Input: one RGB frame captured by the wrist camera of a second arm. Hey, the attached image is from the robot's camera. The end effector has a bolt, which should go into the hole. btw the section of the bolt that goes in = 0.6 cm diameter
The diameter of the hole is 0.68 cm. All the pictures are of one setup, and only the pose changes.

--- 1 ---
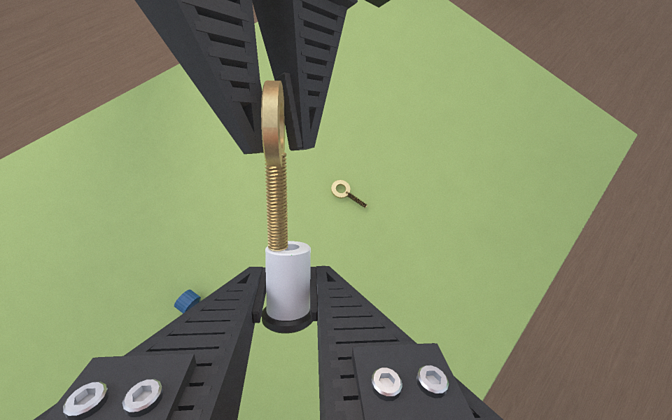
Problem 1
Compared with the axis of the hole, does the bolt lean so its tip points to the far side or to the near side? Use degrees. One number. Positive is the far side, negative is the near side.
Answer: 9

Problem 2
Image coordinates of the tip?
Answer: (278, 247)

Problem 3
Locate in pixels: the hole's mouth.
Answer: (288, 247)

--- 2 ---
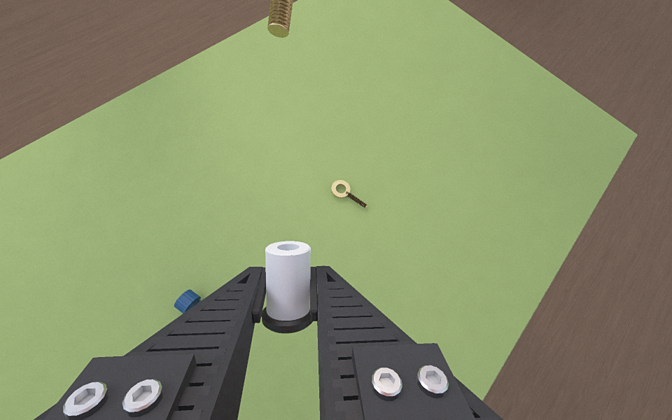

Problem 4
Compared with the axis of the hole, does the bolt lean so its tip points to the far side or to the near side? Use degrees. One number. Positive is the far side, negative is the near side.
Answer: -8

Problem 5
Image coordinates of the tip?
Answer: (278, 31)

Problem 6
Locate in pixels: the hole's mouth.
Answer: (288, 247)

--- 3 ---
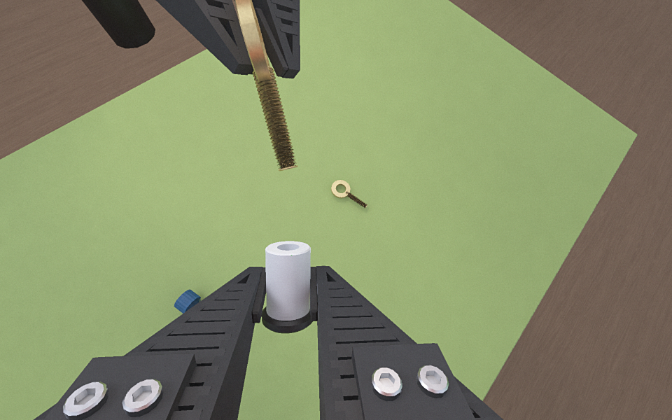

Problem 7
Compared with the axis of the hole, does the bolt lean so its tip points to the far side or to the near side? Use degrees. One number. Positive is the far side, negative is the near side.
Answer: -3

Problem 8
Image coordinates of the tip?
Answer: (288, 169)

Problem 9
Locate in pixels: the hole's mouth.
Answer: (288, 247)

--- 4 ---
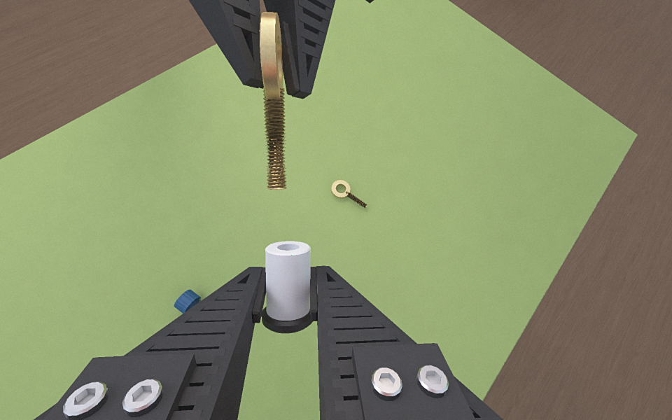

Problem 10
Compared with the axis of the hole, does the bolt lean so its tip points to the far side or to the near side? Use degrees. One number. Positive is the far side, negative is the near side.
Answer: 1

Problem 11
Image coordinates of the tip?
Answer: (277, 188)

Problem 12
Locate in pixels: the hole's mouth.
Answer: (288, 247)

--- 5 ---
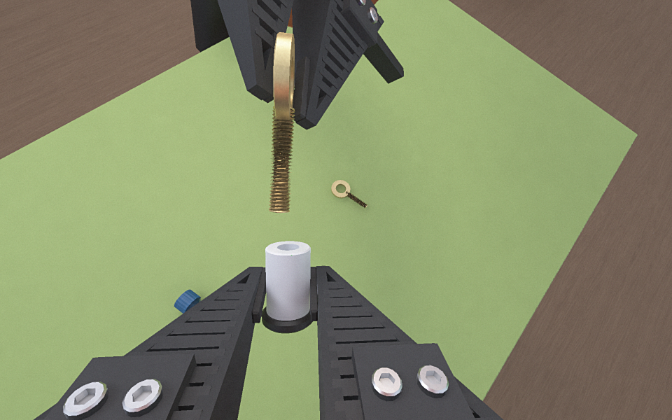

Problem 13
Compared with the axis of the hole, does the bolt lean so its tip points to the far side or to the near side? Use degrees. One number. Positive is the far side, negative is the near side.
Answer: -2

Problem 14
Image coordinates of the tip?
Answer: (279, 211)

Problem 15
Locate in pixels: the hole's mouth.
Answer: (288, 247)

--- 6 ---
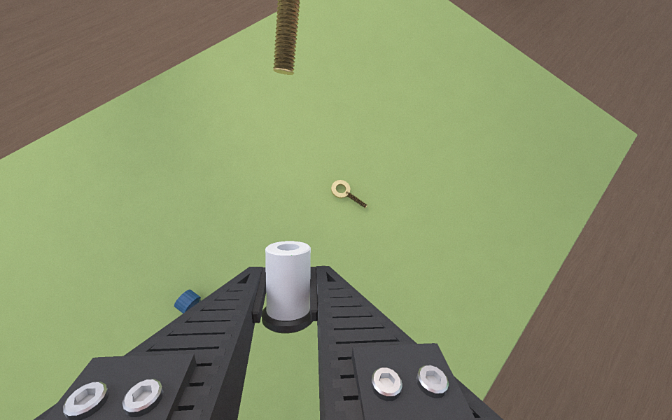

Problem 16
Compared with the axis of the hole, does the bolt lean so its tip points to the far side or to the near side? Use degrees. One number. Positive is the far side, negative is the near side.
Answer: 6

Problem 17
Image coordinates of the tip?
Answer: (283, 72)

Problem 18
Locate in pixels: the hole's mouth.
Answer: (288, 247)

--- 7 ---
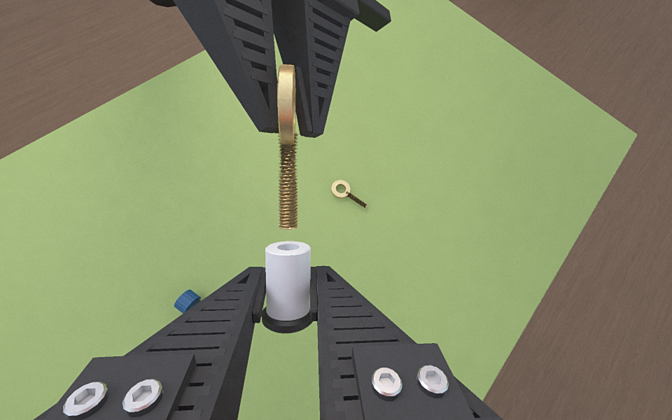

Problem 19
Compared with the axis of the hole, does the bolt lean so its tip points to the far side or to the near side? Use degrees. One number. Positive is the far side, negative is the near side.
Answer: 0

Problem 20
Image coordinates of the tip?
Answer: (288, 227)

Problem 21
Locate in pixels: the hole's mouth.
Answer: (288, 247)
